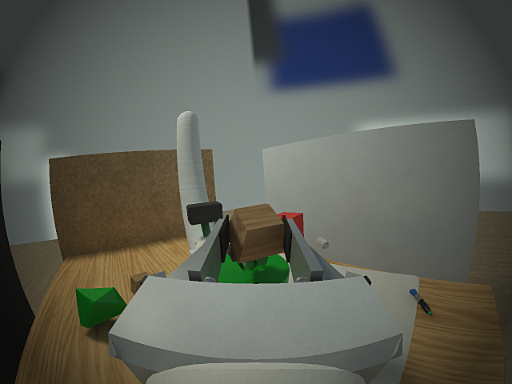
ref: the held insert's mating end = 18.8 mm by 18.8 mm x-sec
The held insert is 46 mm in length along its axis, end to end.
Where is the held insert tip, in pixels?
[251, 258]
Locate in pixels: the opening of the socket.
[252, 265]
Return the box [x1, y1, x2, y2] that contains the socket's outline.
[237, 257, 267, 274]
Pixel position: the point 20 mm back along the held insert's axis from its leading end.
[254, 242]
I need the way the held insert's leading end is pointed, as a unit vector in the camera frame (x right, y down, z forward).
[-0.12, 0.86, 0.50]
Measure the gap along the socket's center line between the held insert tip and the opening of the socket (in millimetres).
10.1
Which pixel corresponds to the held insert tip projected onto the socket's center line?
[252, 255]
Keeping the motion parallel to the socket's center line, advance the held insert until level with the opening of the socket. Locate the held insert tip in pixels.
[251, 268]
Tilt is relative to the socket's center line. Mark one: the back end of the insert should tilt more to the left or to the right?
left
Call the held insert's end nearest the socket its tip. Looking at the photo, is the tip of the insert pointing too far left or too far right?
It's pointing too far left.
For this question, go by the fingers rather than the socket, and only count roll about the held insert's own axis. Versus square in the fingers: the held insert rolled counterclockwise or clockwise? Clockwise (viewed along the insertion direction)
counterclockwise
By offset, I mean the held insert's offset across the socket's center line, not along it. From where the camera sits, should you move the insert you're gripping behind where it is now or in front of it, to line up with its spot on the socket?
Behind
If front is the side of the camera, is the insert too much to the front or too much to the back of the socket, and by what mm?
Too much to the front, 4.6 mm.
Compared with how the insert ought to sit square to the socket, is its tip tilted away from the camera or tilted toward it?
Away from the camera
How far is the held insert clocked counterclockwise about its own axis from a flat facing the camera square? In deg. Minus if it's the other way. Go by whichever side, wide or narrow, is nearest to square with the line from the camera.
29.6
